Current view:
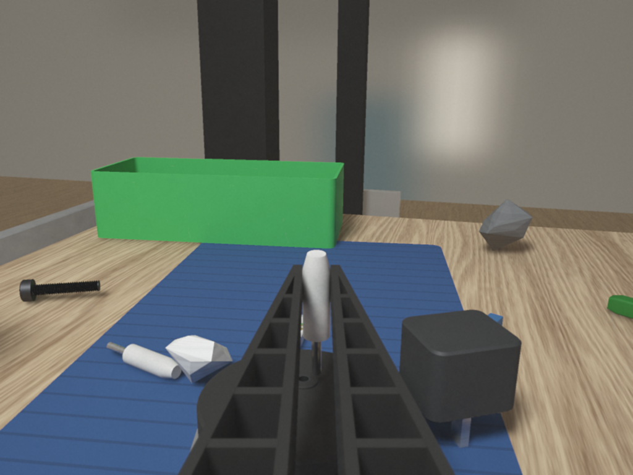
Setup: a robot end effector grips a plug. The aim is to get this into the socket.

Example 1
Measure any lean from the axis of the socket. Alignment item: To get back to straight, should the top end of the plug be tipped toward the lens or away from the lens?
The top end should be tipped 5° away from the lens.

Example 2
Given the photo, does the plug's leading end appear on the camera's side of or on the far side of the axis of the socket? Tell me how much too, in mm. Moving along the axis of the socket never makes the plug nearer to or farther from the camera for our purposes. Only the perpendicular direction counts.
Camera's side, 1.4 mm

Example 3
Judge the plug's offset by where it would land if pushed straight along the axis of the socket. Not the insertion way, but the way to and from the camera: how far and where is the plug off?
1.4 mm too close to the camera

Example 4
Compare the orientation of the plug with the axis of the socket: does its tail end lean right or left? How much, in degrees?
Left, 1°

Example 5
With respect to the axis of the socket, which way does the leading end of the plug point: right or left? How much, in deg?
Right, 1°

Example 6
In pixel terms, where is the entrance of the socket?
[303, 378]

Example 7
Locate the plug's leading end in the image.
[316, 373]

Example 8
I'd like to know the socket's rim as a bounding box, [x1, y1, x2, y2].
[298, 376, 308, 381]

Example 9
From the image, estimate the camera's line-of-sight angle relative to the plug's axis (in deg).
55°

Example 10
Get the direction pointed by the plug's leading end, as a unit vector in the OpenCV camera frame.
[0.00, 0.93, 0.36]

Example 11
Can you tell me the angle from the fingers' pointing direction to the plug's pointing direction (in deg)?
90°

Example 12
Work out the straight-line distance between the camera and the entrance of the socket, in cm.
23.1 cm

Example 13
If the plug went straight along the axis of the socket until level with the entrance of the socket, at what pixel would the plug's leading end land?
[316, 380]
